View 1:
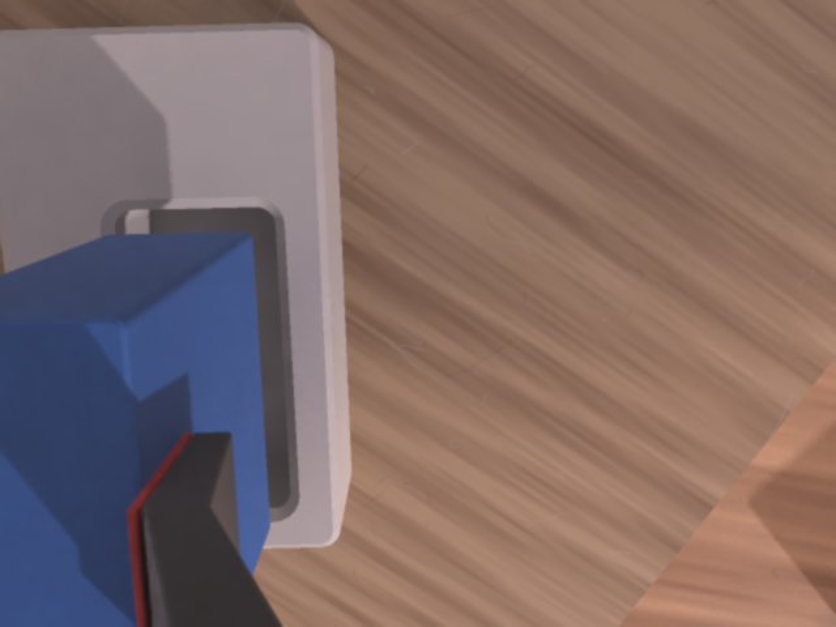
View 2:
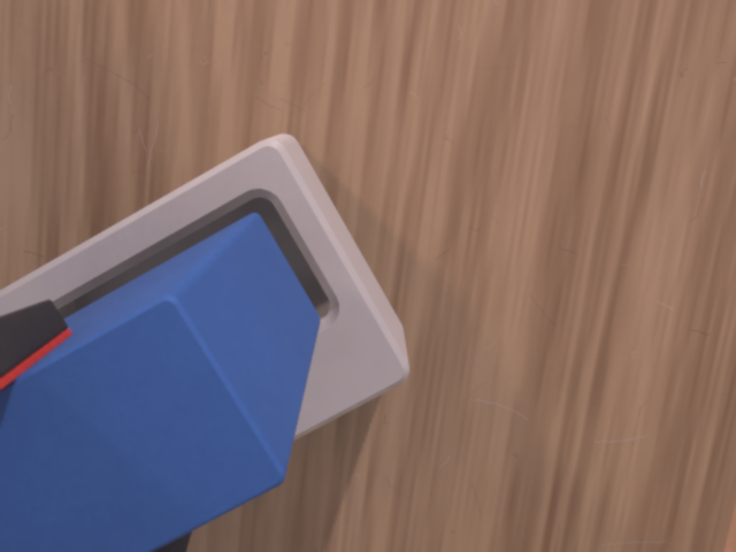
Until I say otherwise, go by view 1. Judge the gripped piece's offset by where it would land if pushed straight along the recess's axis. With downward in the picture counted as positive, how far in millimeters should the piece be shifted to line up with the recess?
-0.9 mm
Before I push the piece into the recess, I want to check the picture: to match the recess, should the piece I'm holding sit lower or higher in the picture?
higher
